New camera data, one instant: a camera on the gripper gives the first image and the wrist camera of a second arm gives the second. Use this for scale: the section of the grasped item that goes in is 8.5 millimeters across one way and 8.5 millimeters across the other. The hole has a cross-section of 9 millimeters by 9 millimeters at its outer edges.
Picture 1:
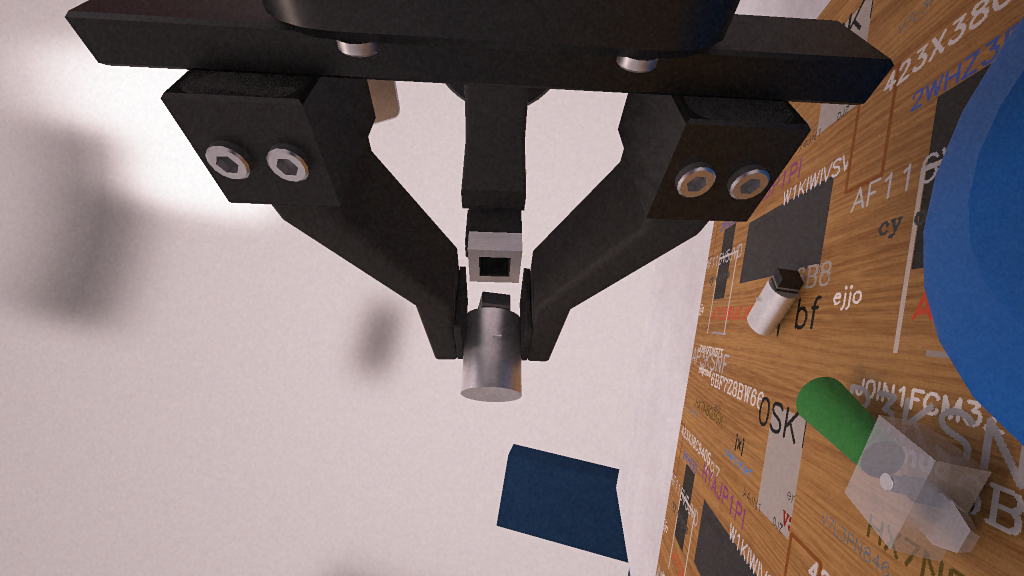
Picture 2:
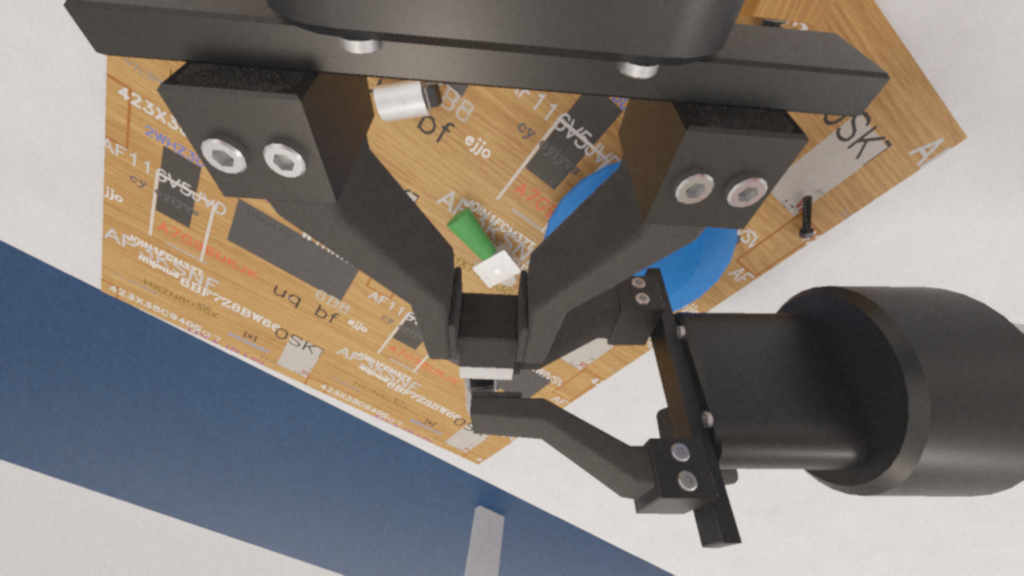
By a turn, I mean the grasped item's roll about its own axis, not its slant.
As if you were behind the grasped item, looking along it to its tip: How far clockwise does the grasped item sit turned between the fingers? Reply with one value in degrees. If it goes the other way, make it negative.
10
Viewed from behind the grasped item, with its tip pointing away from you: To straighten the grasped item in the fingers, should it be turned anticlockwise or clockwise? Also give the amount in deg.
anticlockwise, 10°
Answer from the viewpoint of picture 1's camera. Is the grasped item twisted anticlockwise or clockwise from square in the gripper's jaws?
clockwise
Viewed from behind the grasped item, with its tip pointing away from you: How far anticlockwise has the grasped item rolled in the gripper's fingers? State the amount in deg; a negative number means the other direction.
-10
